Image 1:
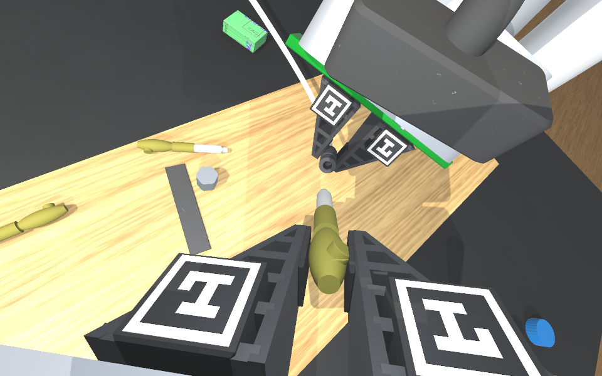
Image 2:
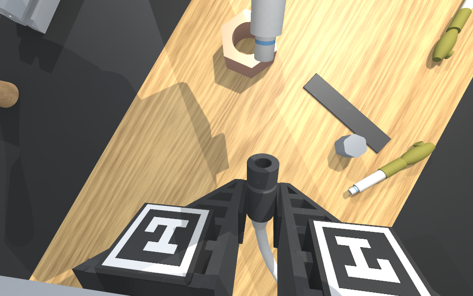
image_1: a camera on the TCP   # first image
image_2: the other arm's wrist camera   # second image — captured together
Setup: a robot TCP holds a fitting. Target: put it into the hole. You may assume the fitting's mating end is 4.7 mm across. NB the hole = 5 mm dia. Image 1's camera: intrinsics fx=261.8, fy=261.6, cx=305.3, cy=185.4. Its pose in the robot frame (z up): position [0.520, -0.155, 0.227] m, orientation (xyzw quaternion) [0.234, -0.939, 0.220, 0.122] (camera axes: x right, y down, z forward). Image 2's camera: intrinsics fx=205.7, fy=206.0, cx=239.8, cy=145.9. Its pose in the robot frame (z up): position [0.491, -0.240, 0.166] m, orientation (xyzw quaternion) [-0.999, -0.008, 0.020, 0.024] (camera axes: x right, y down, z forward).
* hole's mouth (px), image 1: [327, 165]
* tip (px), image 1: [323, 193]
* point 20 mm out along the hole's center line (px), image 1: [325, 180]
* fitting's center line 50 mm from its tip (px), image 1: [326, 242]
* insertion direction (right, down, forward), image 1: [0.13, -0.45, 0.88]
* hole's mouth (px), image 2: [263, 162]
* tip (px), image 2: [263, 58]
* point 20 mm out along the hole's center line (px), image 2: [266, 100]
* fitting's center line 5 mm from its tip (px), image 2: [265, 35]
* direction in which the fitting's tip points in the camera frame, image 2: [-0.01, 0.72, 0.69]
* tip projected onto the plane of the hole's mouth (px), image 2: [258, 158]
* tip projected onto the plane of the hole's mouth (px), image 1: [327, 169]

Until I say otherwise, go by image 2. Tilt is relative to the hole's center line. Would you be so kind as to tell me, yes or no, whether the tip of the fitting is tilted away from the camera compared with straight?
Yes

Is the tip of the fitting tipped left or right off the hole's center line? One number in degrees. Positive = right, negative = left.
-2.3

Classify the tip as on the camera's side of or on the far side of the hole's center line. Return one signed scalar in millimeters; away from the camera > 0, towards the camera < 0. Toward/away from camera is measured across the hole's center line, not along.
1.9

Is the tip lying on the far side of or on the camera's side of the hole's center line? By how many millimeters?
far side, 1.9 mm

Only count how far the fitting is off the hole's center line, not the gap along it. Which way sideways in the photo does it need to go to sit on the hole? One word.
right
